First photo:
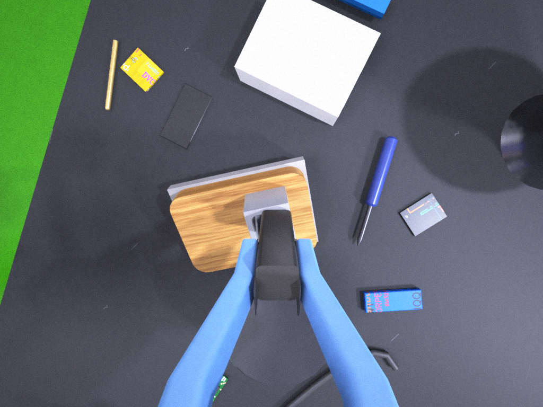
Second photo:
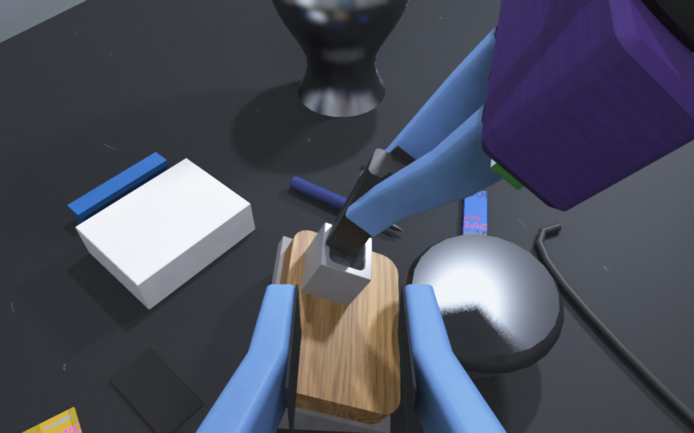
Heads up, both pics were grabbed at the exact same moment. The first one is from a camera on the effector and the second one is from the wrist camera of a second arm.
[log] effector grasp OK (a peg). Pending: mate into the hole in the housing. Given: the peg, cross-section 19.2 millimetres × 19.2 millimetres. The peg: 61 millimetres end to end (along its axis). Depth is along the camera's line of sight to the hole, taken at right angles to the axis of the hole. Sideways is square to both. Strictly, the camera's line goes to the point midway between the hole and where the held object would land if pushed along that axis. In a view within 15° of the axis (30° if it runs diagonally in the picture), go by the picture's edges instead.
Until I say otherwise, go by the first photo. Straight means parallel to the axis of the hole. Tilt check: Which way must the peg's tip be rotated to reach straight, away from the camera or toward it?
The tip must be rotated 4° toward the camera.
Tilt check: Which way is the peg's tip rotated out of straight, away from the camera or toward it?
The tip is rotated 4° away from the camera.
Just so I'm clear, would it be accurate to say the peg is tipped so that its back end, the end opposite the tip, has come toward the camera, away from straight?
Yes
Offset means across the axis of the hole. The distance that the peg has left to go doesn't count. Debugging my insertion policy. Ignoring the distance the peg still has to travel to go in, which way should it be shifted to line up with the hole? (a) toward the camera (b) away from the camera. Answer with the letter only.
b
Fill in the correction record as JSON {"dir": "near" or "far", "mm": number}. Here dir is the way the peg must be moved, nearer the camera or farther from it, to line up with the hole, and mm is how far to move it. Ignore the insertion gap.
{"dir": "far", "mm": 4.1}
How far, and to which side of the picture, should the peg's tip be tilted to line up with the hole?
2° to the left
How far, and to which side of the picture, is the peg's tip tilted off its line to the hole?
2° to the right
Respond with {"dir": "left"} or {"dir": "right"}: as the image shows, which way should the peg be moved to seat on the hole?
{"dir": "left"}
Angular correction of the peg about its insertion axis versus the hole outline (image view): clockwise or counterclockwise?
counterclockwise
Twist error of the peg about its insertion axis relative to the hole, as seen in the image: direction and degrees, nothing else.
clockwise 12°
